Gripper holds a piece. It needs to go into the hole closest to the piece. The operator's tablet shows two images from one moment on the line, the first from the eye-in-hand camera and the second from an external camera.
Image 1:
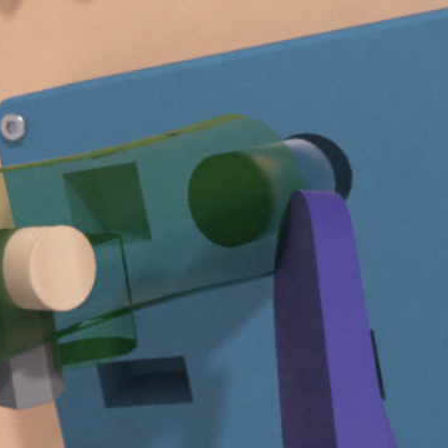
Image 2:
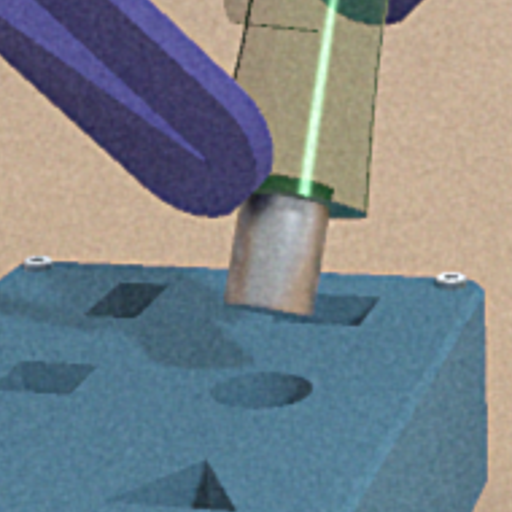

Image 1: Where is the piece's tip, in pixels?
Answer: (300, 180)
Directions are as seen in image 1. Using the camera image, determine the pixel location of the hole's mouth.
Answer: (306, 177)
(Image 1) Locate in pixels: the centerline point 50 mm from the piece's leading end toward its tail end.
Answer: (53, 246)
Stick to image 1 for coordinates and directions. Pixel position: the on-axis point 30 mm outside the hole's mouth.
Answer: (278, 218)
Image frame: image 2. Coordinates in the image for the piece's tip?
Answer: (267, 311)
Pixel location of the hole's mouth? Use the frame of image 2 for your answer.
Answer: (261, 390)
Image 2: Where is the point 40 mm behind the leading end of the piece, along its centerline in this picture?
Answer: (312, 41)
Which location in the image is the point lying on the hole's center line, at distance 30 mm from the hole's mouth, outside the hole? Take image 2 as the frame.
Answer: (251, 193)
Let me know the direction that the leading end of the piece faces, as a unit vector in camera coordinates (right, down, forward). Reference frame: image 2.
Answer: [-0.16, 0.98, -0.09]
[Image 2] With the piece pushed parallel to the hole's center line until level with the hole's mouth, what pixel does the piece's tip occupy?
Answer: (271, 392)
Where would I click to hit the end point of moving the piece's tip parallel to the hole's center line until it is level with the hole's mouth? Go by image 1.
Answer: (310, 166)
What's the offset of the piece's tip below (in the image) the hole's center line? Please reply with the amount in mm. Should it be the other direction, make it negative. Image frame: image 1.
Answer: -2
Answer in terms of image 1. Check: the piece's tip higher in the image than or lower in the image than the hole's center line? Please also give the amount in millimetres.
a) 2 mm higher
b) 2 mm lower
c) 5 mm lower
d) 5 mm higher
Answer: a
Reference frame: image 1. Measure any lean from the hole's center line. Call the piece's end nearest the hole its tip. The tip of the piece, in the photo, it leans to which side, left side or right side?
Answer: right
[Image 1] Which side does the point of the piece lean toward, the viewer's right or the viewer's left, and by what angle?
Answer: The viewer's right, 26°
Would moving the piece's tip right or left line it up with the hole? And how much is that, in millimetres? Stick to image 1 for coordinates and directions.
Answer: 0 mm
